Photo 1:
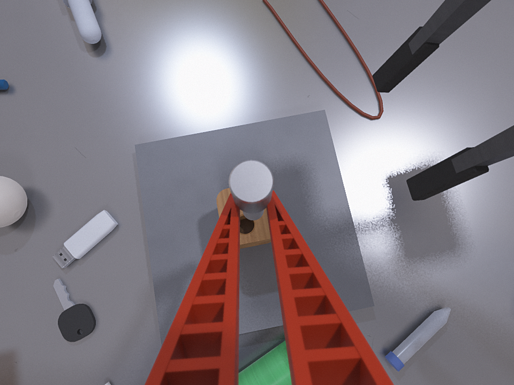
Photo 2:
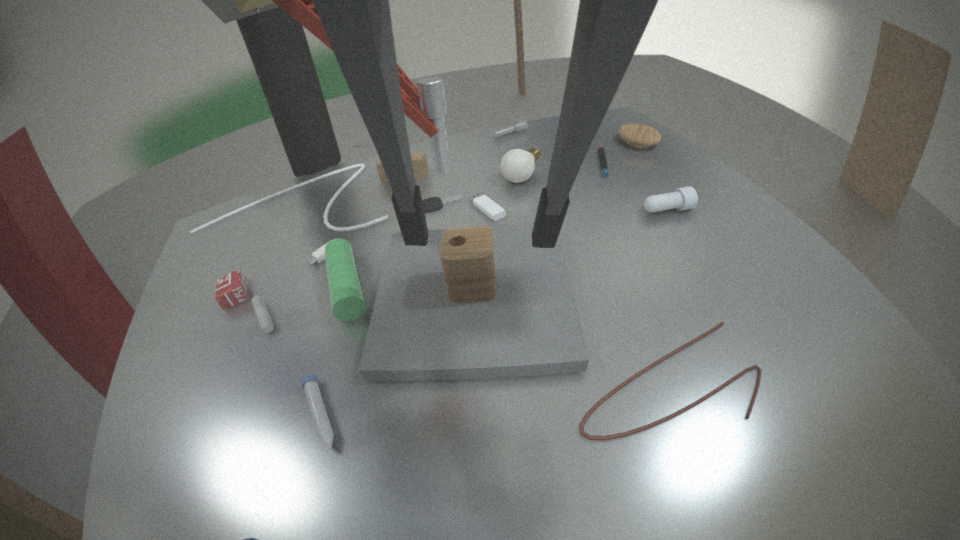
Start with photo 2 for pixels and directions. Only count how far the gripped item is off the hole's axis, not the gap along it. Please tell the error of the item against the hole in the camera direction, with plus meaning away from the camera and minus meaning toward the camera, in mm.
-5.4 mm
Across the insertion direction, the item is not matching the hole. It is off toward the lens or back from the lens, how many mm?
Toward the lens, 5.4 mm.
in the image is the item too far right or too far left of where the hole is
too far left
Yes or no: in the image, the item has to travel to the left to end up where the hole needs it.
No
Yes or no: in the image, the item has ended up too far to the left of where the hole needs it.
Yes
